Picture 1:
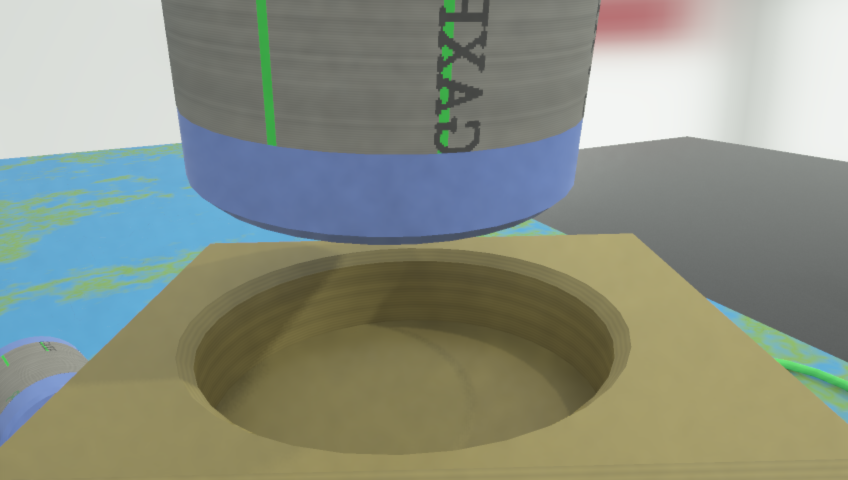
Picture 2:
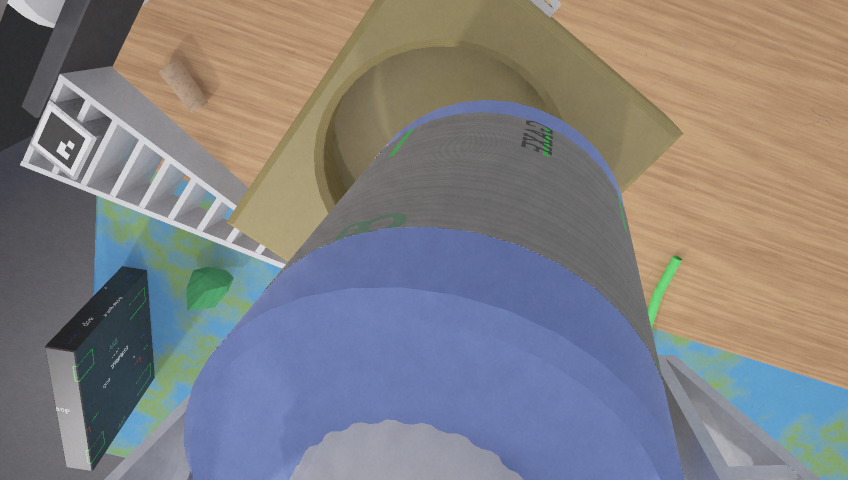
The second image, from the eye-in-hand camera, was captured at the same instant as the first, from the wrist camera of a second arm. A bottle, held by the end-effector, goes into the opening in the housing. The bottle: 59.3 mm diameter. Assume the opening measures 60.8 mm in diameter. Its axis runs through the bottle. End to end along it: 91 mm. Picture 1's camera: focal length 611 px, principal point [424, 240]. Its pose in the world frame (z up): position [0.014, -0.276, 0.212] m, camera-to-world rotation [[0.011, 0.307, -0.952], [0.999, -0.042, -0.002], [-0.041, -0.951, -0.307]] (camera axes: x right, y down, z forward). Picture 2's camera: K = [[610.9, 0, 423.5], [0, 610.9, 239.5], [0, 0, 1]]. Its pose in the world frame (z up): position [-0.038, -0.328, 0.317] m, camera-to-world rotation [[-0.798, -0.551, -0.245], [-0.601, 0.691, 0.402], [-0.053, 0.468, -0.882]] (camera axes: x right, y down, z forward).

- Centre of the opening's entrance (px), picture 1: [405, 317]
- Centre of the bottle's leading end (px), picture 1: [384, 169]
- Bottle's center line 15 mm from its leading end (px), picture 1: [385, 74]
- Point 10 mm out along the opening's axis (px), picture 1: [403, 254]
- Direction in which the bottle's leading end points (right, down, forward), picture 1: [-0.03, 0.90, 0.43]
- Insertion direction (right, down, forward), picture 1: [0.02, 0.95, 0.31]
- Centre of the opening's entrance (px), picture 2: [440, 171]
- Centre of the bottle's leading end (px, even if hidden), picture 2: [488, 227]
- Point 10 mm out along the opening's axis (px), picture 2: [438, 187]
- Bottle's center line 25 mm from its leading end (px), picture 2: [474, 282]
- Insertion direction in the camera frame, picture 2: [0.06, -0.48, 0.87]
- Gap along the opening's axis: 2.00 cm
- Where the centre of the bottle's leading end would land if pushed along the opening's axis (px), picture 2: [486, 191]
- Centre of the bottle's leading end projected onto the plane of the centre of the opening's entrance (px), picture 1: [389, 285]

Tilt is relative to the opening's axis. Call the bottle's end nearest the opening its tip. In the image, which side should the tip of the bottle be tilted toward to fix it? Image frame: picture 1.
Right

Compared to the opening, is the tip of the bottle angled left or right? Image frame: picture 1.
Left.

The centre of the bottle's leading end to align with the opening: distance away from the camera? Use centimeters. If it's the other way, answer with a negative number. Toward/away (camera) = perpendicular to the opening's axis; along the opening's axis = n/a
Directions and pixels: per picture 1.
-1.27

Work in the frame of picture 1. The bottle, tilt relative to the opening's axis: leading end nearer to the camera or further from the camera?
Further

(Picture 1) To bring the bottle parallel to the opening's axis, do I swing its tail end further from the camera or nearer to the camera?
Further
